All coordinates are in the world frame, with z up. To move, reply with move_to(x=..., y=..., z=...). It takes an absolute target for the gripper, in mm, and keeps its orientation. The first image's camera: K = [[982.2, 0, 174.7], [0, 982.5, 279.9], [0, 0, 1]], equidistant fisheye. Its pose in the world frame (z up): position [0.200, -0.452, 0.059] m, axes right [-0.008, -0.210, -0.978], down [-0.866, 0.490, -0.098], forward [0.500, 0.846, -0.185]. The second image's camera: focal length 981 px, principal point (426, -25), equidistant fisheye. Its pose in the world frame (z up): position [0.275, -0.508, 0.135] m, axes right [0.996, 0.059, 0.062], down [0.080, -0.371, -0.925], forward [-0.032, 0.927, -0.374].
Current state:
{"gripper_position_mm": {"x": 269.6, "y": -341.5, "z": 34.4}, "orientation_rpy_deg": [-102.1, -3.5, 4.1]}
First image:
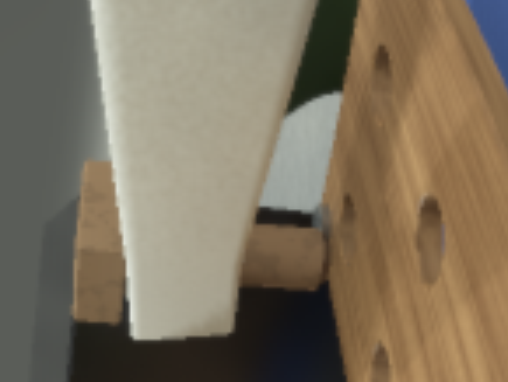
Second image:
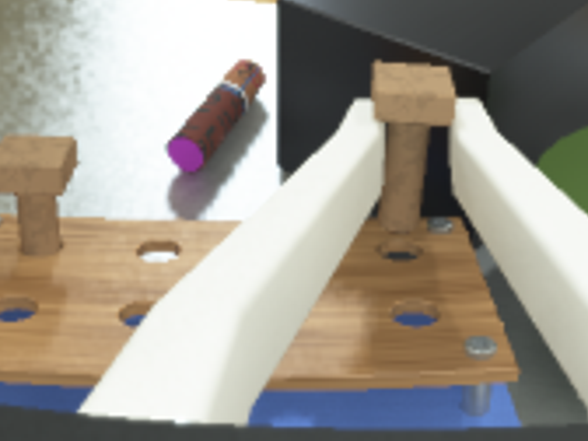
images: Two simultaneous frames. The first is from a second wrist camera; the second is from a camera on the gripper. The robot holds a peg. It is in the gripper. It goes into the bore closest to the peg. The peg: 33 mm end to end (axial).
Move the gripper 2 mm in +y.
move_to(x=269.6, y=-339.5, z=34.4)
